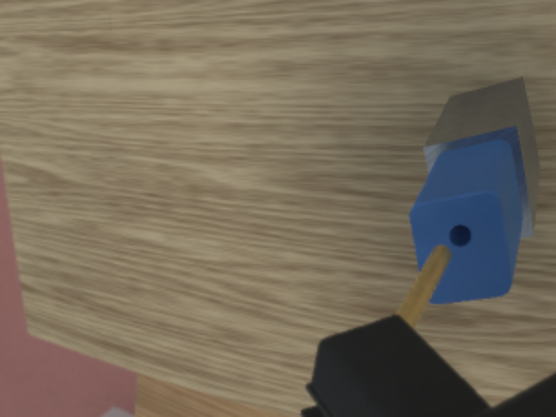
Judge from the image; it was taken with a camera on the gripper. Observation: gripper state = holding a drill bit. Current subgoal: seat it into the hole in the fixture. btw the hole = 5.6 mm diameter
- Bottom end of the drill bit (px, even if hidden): (442, 253)
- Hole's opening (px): (460, 235)
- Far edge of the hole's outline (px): (456, 246)
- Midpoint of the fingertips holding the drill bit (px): (343, 385)
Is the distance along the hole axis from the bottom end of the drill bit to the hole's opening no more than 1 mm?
No
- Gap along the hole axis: 8.2 mm
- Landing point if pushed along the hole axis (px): (448, 237)
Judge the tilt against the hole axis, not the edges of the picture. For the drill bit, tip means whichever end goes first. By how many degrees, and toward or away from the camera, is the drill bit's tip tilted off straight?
7.7 degrees, toward the camera.
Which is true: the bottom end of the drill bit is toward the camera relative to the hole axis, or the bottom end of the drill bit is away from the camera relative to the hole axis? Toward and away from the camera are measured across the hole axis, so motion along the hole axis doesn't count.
Away
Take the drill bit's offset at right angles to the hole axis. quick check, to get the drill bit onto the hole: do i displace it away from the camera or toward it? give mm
toward the camera, 1.2 mm
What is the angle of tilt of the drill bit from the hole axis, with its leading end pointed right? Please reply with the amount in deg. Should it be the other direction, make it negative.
+3.9
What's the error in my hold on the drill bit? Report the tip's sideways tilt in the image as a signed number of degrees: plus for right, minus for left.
3.9°
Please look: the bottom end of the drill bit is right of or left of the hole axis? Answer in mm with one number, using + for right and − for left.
-2.7
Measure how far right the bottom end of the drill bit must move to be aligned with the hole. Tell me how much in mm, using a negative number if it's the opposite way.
+2.7
